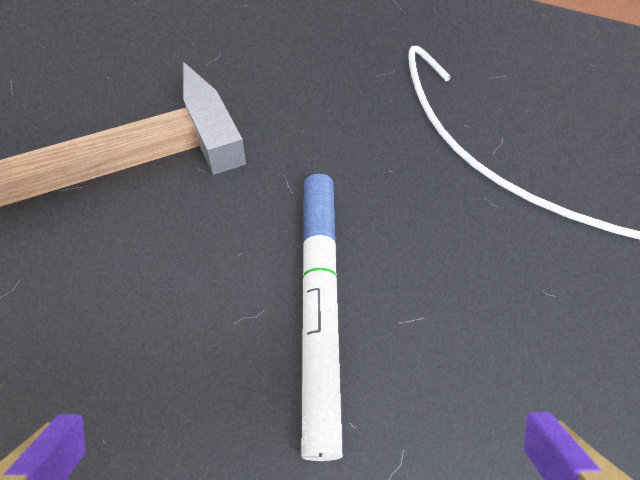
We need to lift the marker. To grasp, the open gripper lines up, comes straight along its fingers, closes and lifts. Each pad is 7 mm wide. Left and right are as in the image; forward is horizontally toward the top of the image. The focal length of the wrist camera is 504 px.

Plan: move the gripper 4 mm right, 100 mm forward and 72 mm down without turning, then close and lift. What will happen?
The fingers miss it, and close on air.
